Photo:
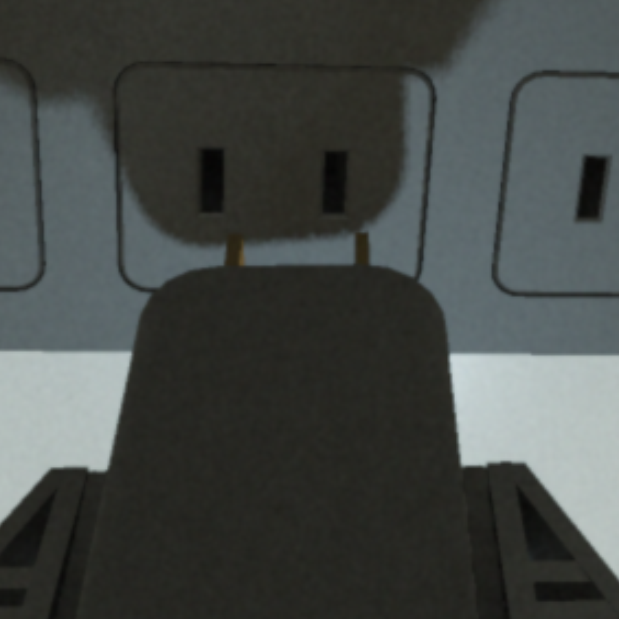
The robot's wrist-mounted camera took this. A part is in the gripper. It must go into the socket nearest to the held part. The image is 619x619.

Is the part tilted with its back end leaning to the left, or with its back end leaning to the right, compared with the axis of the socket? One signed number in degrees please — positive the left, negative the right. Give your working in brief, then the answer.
Tip at (299, 256)
30 mm back along its center line: (290, 459)
If it were straight, that would be at (313, 425)
The difference has a component of 25.1 px to the left
At about 12.11 px/mm, that's 25.1 / 12.11 = 2.1 mm
Its back end leans asin(2.1 / 30) = 4° that way, so its tip points to the right
Answer: +4

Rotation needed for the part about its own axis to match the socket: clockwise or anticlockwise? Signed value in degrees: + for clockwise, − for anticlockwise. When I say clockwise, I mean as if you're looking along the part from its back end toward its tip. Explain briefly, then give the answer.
Across its tip, its midline runs from (230, 257) to (369, 255)
Matched to the socket, that would run from (229, 253) to (368, 259)
So it's rolled about 4° anticlockwise
Answer: +4

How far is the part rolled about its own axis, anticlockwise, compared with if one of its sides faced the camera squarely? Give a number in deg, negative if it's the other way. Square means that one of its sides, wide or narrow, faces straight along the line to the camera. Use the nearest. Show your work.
Across its tip, its midline runs from (230, 257) to (369, 255)
Square to the camera, that would run from (229, 253) to (368, 260)
So it's rolled about 4° anticlockwise
Answer: +4

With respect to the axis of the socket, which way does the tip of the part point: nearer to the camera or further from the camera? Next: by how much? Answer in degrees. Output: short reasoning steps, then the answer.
If it were straight, the part would be seen about 27° from end-on
It's seen about 34° from end-on
Its back end leans 34 - 27 = 7° further from the camera, so its tip points nearer to the camera
Answer: Nearer, 7°

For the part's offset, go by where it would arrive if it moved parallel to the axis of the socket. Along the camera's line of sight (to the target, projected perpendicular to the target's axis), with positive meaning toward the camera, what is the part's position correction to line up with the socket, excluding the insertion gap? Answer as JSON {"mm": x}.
{"mm": 6.1}

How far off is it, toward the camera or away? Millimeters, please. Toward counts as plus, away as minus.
-6.1 mm

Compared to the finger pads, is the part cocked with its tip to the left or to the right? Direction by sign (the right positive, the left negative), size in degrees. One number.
0

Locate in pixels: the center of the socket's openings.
(273, 183)

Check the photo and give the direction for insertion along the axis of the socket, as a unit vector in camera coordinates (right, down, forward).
[-0.06, -0.44, 0.90]

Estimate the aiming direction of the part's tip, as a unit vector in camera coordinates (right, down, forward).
[0.00, -0.54, 0.84]

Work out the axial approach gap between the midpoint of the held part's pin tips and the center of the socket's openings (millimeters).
4.9 mm

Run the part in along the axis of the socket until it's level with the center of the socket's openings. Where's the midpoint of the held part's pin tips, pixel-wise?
(297, 235)
